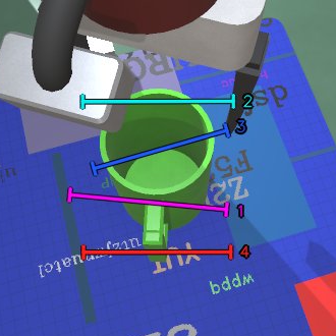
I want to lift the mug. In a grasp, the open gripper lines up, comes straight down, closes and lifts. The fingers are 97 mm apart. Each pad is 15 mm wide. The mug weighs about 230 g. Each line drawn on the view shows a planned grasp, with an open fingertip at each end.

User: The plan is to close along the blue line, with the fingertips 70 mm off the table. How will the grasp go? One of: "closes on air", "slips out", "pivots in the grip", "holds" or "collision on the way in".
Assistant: holds
